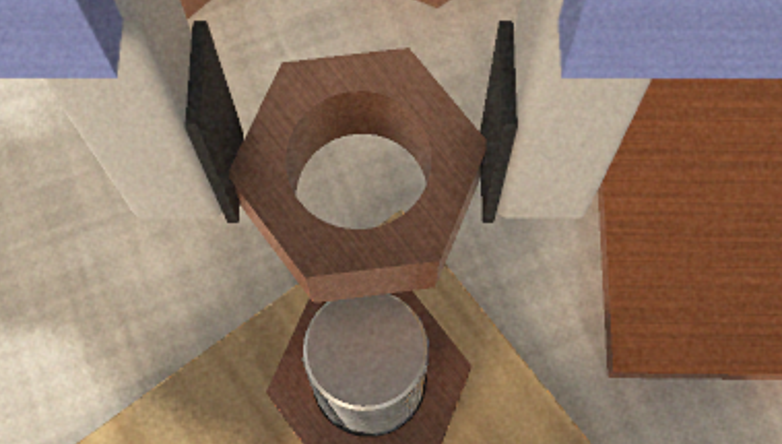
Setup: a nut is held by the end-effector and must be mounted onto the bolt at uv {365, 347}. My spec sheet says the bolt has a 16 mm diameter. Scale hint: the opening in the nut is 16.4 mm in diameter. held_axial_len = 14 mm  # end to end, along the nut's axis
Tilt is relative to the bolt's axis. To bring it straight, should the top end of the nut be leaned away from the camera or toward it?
Lean it 3 degrees away from the camera.

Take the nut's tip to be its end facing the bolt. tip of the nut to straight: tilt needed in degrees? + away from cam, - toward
-3°

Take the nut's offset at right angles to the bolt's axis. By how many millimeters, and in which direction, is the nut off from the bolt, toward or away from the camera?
18 mm away from the camera
